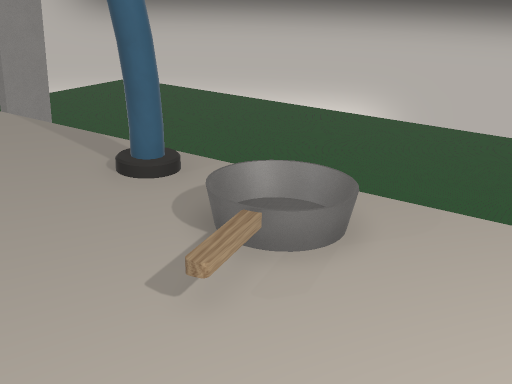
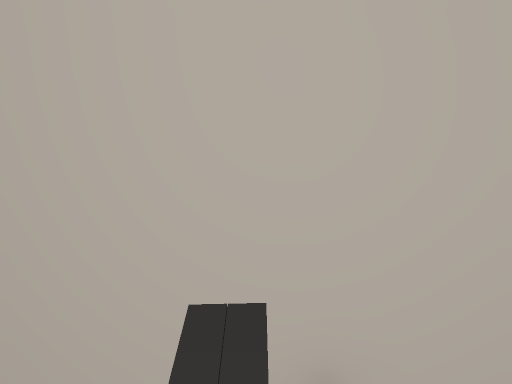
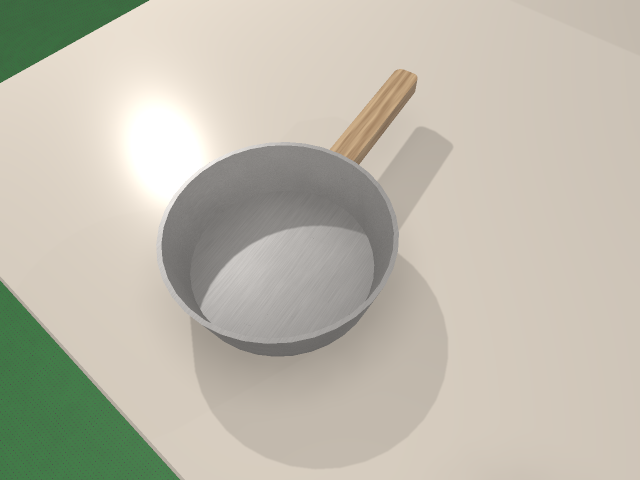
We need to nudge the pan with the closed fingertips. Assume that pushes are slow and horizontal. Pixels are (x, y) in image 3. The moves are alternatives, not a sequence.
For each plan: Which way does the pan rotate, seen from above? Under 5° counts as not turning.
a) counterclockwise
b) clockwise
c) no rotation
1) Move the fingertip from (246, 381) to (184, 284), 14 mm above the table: b
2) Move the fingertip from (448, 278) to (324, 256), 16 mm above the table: c
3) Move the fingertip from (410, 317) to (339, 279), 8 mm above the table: c
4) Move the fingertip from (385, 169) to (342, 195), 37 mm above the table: c
